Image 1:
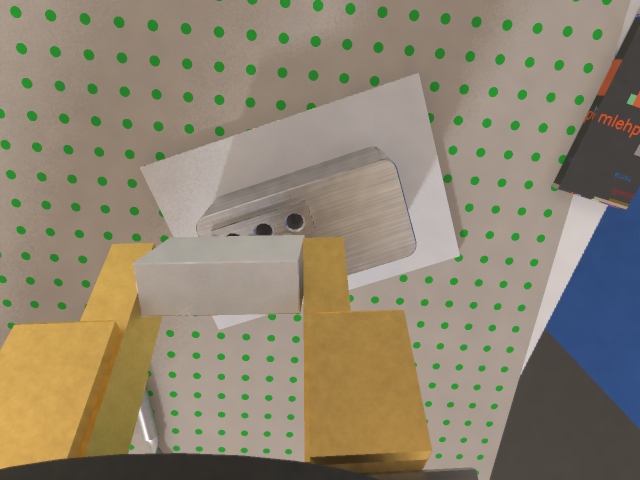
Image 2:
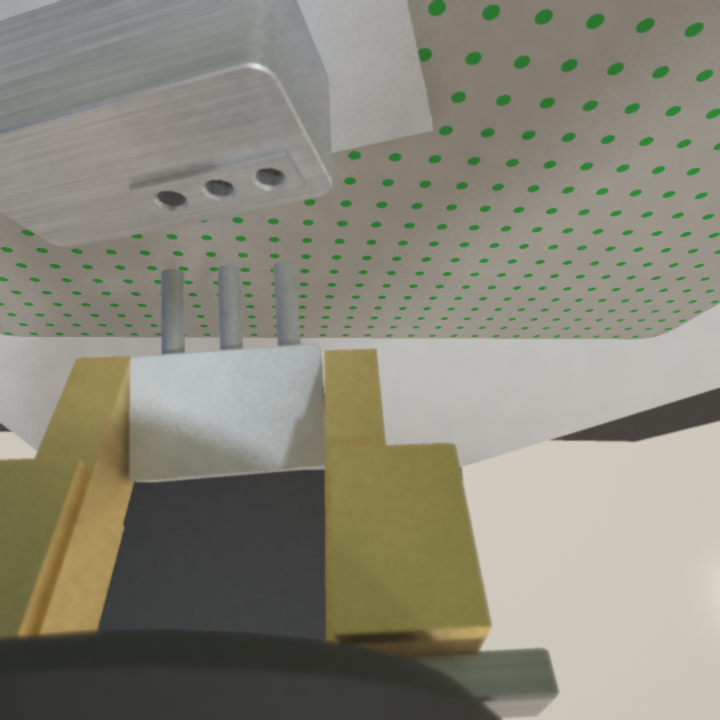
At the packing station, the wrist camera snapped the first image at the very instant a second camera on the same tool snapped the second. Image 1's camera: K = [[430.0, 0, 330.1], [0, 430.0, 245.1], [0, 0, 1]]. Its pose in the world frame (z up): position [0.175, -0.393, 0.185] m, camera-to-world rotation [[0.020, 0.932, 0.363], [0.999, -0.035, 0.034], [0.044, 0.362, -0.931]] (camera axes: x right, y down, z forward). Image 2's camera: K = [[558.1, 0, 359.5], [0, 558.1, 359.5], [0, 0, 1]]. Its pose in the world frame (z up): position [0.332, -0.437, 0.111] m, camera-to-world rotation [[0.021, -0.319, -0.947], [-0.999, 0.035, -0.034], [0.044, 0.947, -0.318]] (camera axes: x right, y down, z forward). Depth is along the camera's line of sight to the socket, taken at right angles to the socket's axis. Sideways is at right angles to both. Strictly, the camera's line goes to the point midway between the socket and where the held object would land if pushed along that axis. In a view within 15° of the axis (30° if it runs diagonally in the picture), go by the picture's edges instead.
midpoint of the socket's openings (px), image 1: (263, 232)
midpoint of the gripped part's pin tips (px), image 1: (251, 240)
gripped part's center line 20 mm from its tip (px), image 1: (238, 258)
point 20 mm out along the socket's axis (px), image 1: (257, 252)
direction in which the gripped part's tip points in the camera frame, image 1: [0.00, -0.27, 0.96]
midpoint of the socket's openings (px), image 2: (219, 190)
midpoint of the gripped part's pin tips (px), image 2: (228, 269)
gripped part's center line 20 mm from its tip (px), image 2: (231, 359)
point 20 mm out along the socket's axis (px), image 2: (216, 272)
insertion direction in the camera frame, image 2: [-0.04, -0.95, 0.32]
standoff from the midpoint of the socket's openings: 18 mm
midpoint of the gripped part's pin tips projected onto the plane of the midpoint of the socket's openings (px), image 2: (231, 199)
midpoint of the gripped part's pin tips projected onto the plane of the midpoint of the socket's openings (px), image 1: (257, 223)

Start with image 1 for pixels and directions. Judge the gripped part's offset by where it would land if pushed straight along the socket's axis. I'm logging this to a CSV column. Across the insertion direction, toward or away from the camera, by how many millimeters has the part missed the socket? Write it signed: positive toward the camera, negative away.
2

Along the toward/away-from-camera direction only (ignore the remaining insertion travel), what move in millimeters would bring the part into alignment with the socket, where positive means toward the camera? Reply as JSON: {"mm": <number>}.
{"mm": -2}

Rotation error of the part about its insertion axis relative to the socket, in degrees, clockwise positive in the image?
+17

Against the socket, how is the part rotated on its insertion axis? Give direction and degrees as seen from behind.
Clockwise 17°

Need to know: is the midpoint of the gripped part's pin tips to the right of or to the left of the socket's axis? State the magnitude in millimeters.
left, 3 mm

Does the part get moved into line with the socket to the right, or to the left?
right

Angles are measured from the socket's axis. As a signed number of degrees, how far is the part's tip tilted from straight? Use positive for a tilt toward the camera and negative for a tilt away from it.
-5°

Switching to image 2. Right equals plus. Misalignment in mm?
3 mm

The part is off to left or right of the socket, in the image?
Right
